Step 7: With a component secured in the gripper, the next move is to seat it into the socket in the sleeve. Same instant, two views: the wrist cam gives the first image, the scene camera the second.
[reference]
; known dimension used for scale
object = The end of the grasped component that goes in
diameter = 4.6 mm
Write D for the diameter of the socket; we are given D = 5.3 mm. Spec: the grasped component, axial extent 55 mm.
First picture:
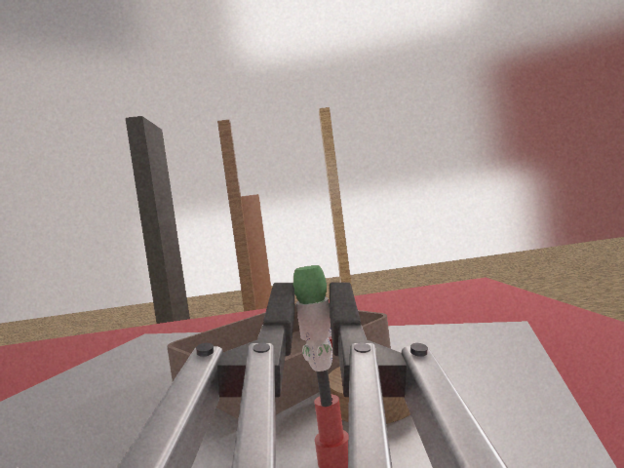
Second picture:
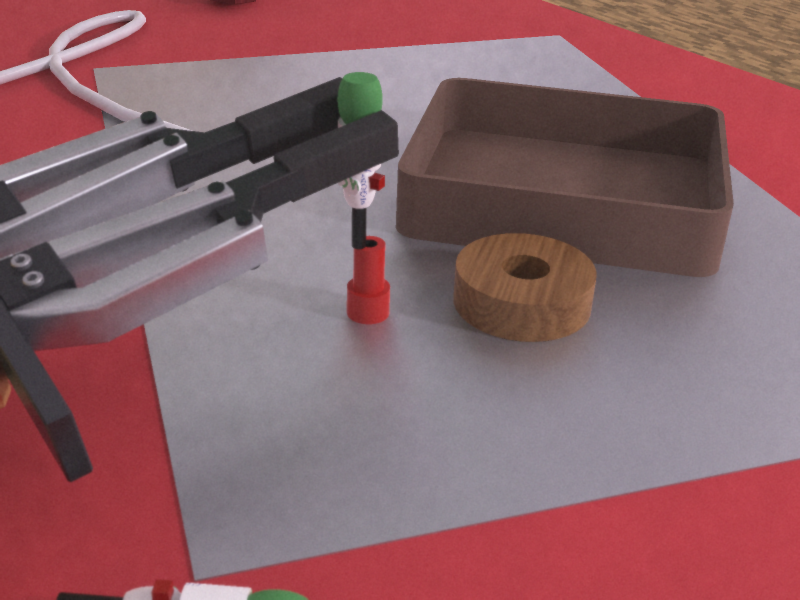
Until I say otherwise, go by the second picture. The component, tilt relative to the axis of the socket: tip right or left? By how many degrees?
0°
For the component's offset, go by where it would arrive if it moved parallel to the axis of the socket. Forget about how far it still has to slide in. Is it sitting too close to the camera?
Yes
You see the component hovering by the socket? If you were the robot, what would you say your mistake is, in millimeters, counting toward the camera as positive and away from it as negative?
+2.2 mm
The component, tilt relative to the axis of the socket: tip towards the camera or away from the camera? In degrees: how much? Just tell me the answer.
1° towards
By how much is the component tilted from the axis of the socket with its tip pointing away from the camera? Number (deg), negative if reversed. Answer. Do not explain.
-1
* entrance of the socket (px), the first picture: (326, 400)
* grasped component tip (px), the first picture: (326, 404)
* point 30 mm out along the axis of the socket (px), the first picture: (317, 328)
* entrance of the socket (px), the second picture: (369, 243)
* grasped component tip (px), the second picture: (358, 246)
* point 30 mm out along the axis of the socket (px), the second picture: (371, 156)
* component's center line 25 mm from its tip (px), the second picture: (359, 173)
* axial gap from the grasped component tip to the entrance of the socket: 0.2 mm
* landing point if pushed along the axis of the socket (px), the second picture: (358, 246)
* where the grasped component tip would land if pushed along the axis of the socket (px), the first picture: (326, 404)
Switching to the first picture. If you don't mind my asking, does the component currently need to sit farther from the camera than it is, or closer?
farther
